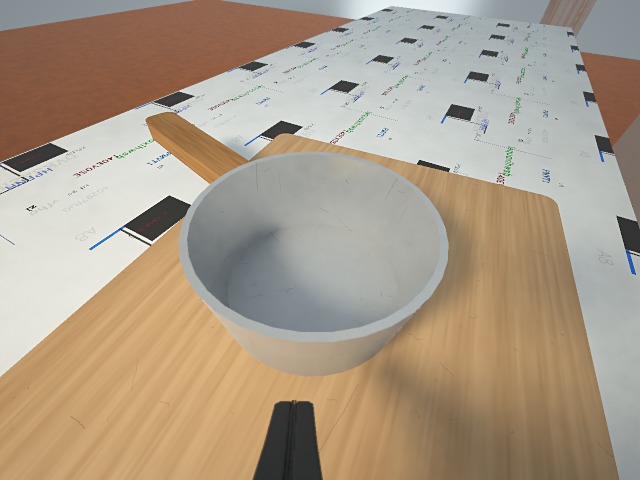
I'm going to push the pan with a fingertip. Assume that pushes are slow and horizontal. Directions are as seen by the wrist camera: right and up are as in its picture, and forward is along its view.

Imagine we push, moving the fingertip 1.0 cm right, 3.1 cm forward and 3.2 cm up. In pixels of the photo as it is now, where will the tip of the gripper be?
(324, 286)

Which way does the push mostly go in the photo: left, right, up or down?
up

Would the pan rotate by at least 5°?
Yes.

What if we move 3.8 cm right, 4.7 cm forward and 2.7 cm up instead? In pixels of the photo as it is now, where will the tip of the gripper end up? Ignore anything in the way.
(385, 290)

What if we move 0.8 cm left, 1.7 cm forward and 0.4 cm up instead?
(277, 367)

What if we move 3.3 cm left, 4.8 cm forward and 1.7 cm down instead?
(232, 384)
